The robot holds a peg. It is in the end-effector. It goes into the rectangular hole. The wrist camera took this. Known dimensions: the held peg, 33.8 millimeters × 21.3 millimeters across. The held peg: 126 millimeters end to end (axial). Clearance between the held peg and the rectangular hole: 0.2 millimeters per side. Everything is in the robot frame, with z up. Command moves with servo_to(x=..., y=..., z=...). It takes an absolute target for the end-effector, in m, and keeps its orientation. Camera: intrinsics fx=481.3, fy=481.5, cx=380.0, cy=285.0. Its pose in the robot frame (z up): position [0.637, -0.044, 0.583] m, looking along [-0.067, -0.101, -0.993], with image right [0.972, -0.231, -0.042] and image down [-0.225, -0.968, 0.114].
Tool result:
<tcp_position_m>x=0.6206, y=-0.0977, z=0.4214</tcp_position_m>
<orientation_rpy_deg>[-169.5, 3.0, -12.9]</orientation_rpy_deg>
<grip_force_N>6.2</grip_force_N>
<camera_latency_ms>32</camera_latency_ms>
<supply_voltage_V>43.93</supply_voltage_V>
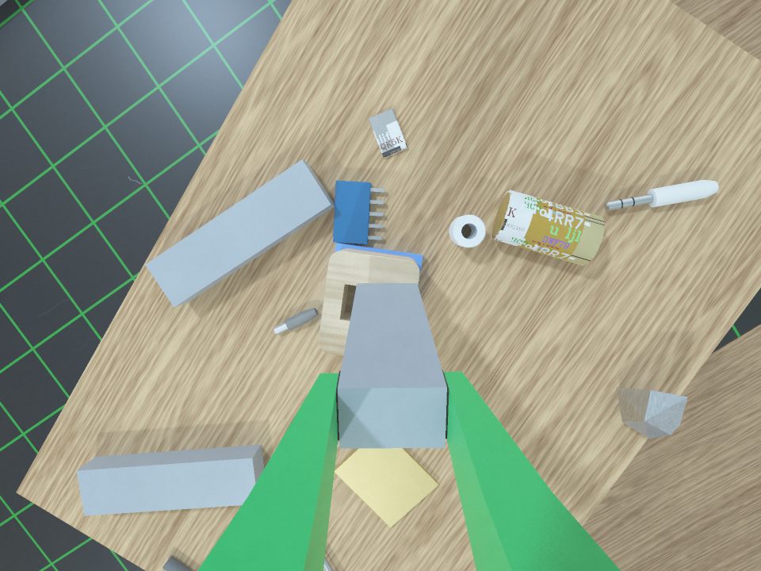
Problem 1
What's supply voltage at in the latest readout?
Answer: 43.93 V

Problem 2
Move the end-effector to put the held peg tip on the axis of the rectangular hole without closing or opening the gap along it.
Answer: servo_to(x=0.6094, y=-0.1001, z=0.4214)
